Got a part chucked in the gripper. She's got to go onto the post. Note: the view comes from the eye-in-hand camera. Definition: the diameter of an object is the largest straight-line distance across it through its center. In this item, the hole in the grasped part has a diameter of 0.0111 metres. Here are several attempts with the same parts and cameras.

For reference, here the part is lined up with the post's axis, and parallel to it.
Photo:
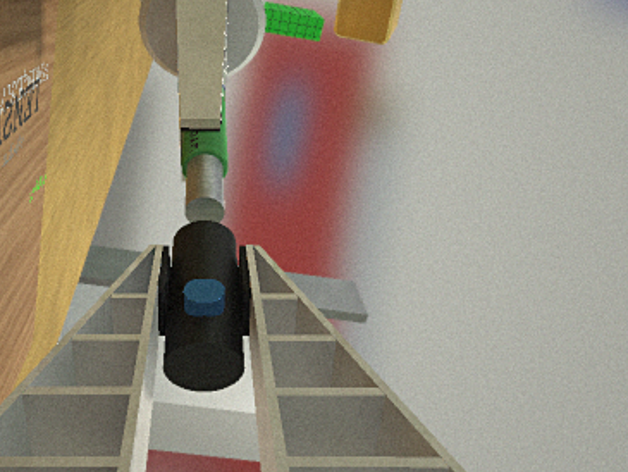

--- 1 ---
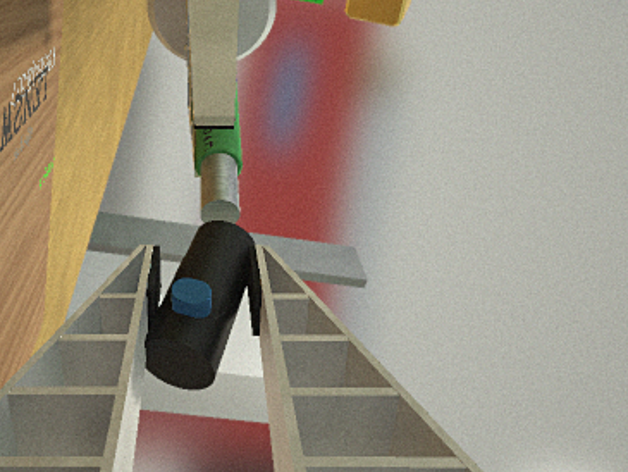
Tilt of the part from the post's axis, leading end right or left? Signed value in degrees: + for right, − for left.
17
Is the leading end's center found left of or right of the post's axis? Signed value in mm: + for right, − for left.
1.3
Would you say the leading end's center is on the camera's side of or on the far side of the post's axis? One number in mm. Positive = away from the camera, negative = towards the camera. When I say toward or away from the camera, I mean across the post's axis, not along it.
-1.2
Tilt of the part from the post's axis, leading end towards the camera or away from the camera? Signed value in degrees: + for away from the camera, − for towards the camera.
2
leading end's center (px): (225, 243)
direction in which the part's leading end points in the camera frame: [0.30, -0.61, 0.74]
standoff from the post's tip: 11.8 mm

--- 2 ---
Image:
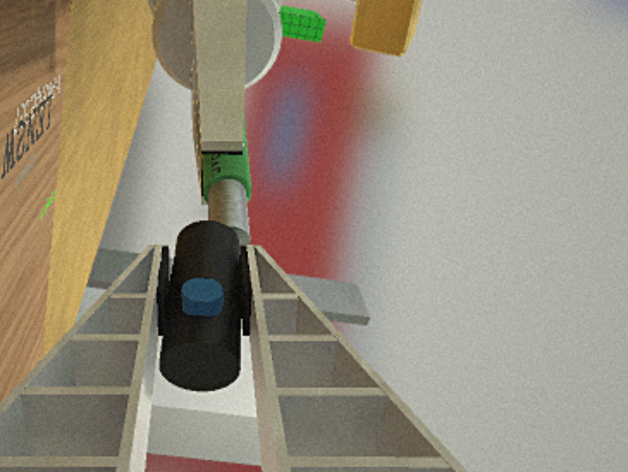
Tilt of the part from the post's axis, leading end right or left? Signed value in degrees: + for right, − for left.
3
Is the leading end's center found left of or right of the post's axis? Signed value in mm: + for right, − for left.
-5.5
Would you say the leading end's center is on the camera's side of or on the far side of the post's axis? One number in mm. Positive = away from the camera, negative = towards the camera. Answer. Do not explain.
-2.1
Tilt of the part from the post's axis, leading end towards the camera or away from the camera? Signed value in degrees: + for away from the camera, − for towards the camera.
0
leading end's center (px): (207, 243)
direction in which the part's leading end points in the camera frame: [0.05, -0.61, 0.79]
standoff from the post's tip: 2.7 mm

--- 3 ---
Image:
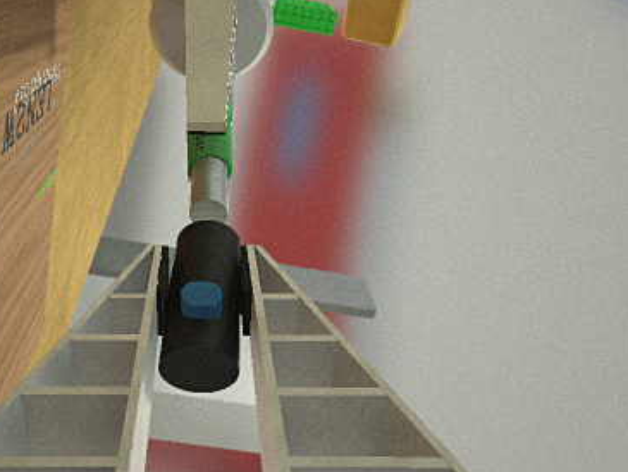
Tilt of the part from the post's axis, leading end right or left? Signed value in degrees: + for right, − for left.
2
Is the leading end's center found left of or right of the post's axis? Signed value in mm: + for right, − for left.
0.3
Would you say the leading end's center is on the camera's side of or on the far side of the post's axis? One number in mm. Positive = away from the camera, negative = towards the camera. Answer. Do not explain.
-4.6
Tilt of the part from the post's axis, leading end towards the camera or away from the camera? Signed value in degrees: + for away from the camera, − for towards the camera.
-1
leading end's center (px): (208, 242)
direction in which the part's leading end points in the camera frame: [0.06, -0.63, 0.77]
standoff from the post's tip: 16.1 mm

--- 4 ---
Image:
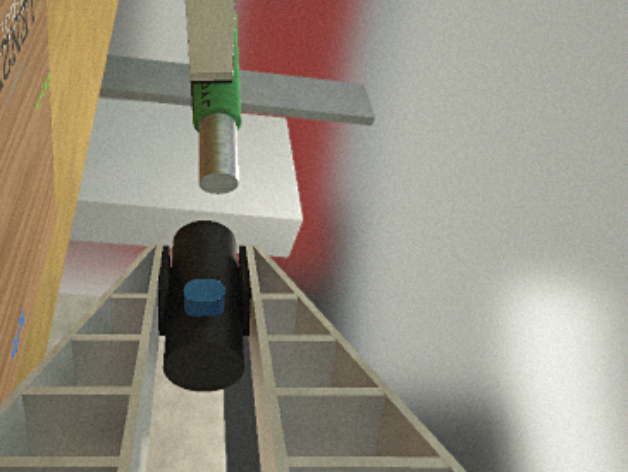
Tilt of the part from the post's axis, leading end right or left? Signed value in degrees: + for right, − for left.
0
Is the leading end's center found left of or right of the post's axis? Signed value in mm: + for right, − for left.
-3.9
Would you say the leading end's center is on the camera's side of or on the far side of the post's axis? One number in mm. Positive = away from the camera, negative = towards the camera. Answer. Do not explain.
0.2
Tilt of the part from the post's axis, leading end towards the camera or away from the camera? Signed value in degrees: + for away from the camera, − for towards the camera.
20
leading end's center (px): (204, 243)
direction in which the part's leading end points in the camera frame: [0.00, -0.61, 0.79]
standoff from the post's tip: 17.7 mm

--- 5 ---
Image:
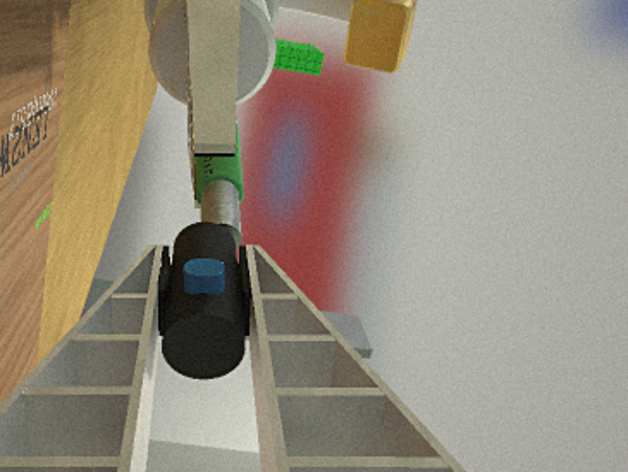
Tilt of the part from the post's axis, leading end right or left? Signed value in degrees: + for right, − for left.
0
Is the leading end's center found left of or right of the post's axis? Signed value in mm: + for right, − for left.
-4.2
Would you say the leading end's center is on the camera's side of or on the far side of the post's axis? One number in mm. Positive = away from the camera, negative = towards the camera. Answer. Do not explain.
-0.1
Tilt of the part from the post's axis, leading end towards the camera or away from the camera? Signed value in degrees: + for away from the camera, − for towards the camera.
9
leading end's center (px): (204, 248)
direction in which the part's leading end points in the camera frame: [0.00, -0.43, 0.90]
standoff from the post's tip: 3.5 mm

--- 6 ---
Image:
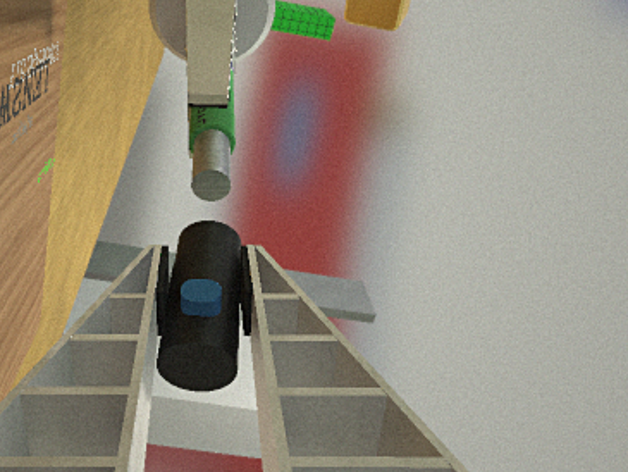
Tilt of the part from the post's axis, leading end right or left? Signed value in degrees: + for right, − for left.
3
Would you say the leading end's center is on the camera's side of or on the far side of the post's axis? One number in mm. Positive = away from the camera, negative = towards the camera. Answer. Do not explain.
5.5
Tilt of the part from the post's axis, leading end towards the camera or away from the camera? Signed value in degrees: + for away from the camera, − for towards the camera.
0
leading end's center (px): (209, 243)
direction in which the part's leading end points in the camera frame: [0.07, -0.61, 0.79]
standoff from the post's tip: 16.6 mm
